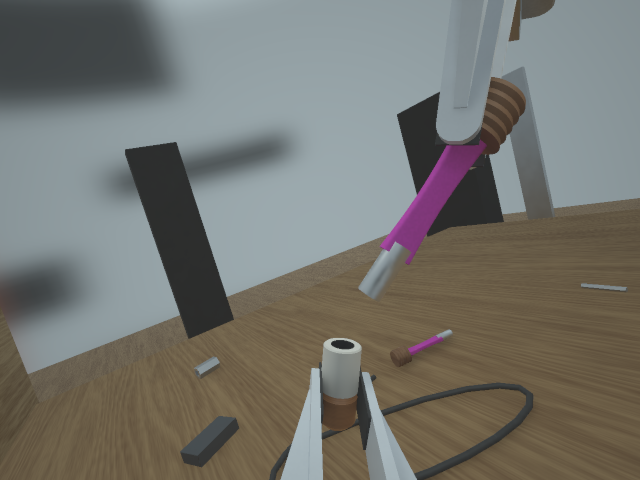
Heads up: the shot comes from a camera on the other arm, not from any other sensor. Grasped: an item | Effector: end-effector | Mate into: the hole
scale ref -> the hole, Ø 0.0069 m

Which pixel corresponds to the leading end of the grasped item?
(368, 295)

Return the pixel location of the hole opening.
(342, 344)

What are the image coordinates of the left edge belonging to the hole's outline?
(330, 343)

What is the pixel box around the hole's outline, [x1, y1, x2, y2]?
[330, 339, 354, 349]

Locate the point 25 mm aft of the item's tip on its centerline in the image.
(421, 214)

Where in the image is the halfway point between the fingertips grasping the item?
(460, 156)

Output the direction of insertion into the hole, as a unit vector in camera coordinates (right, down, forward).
[-0.07, 0.99, 0.10]

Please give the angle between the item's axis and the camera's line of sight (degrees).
85

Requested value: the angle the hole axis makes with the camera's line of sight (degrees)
68

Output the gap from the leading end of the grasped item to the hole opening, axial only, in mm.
16.9

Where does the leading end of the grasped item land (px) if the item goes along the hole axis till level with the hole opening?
(363, 356)

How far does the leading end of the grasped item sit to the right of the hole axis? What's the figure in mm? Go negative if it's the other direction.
5.9

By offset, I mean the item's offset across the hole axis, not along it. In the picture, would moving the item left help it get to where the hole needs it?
Yes

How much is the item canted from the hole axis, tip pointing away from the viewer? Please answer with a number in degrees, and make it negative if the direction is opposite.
-7

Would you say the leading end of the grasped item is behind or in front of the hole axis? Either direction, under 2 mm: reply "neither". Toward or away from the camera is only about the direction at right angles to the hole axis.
In front

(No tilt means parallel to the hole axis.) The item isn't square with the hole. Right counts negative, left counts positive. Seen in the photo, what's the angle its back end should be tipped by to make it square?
28°

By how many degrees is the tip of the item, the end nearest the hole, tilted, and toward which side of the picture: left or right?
28° to the left
